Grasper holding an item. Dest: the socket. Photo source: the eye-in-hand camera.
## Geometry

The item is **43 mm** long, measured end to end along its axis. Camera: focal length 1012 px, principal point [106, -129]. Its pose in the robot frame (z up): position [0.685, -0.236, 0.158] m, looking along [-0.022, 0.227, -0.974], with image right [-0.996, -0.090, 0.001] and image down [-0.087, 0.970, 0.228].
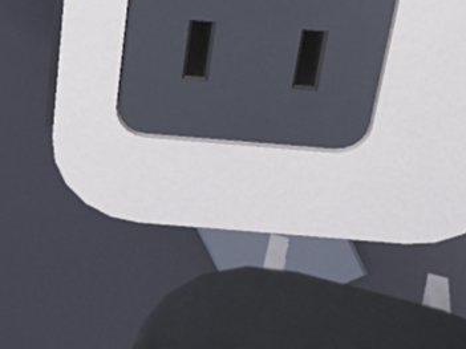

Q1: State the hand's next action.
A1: Tilt the item's back end 12° right and 13° away from the camera, pivoting on its leading end. Shift the item 3 mm left and 3 mm towards the camera. Then push it straight in.
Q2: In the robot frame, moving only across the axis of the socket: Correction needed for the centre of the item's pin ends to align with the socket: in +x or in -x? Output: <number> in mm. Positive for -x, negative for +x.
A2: -4
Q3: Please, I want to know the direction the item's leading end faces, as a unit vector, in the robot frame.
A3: [-0.28, 0.01, -0.96]
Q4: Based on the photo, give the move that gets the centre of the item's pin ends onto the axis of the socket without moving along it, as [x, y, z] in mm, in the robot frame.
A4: [4.0, -1.5, 0.2]
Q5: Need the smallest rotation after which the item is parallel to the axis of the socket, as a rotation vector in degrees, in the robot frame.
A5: [-7, -16, 2]
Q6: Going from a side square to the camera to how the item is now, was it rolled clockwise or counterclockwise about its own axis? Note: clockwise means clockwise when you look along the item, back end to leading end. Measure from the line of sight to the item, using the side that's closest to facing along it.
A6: clockwise
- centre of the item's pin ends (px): [351, 286]
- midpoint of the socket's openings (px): [254, 55]
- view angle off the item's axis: 33°
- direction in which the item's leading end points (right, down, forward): [0.28, -0.19, 0.94]
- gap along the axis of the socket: 34 mm
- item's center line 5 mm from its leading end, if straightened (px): [365, 333]
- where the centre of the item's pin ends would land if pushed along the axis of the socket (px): [287, 70]
